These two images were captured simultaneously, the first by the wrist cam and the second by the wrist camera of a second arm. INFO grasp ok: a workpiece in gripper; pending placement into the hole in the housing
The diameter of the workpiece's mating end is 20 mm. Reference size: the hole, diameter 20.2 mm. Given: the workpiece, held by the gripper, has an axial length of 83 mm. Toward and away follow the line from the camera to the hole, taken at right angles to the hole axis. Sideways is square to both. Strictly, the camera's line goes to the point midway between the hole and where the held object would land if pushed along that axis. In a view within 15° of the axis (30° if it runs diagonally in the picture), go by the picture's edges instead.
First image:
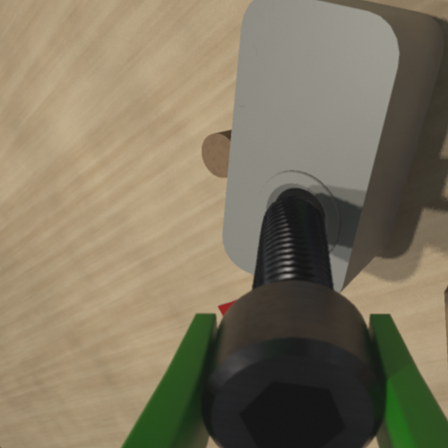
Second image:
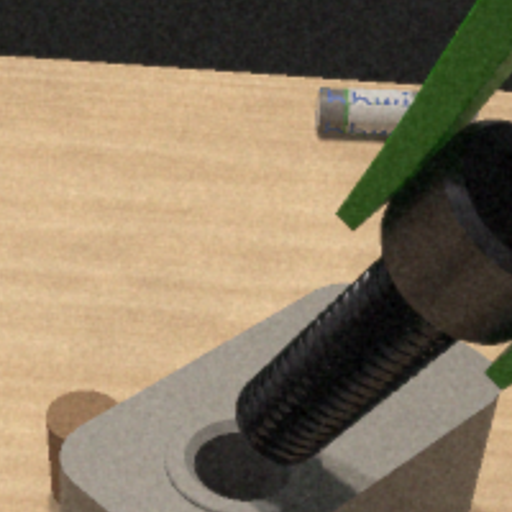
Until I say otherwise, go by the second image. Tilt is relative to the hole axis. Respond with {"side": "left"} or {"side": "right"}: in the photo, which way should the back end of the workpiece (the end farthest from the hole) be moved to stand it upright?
{"side": "left"}
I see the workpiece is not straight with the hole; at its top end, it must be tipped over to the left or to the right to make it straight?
It must be tipped to the left.
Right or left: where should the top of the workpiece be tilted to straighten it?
left
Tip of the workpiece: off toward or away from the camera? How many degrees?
Away, 16°
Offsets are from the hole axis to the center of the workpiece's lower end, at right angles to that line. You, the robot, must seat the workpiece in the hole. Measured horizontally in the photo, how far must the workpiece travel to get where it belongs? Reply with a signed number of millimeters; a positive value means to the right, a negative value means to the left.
-5.8 mm
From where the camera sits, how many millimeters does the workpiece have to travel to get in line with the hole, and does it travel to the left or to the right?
5.8 mm, to the left
